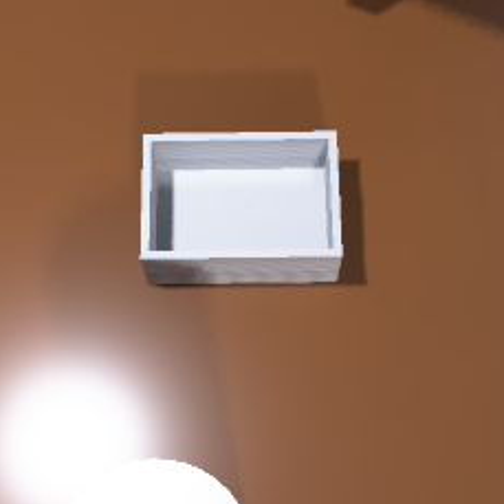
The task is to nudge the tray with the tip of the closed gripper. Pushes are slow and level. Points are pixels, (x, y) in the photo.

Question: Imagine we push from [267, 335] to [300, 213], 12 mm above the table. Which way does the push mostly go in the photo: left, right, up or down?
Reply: up

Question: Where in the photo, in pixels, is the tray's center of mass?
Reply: [241, 212]

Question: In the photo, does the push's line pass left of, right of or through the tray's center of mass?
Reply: Right of it

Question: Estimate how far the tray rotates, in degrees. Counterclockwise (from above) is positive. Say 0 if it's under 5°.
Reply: 48
